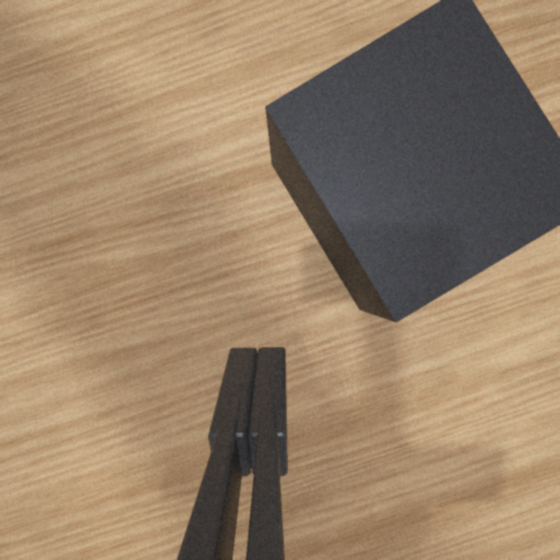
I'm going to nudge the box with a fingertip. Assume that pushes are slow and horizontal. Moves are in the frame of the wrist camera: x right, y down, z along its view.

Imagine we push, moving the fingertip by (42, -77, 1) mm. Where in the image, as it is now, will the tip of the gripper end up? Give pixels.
(374, 153)

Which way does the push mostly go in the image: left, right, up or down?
up

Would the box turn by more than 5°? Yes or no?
Yes
